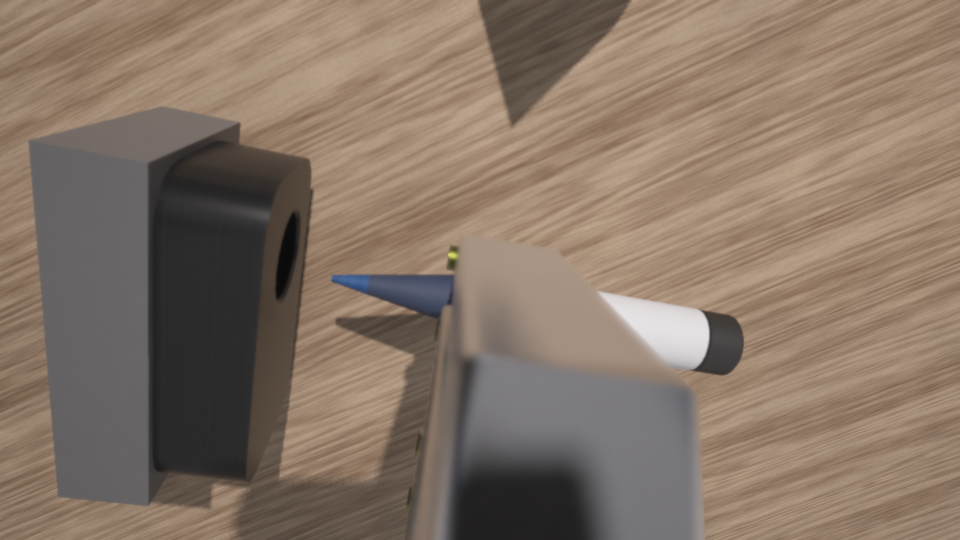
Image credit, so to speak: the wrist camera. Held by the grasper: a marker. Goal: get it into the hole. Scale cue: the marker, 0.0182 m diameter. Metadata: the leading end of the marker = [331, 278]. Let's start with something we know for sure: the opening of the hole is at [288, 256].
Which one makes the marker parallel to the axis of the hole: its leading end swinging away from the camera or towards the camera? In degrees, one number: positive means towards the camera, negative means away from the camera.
0
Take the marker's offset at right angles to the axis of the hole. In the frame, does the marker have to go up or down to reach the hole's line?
It has to go up in the frame.
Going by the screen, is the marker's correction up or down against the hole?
The correction is up on the screen.
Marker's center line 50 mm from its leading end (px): [513, 309]
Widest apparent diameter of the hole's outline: 90 px
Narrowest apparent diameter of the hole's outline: 17 px
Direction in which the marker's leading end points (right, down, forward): [-0.97, -0.17, -0.15]
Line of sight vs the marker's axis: 84°
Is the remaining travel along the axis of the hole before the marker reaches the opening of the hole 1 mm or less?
No
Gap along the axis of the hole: 11.9 mm
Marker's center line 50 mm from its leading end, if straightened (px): [513, 309]
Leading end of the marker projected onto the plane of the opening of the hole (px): [285, 270]
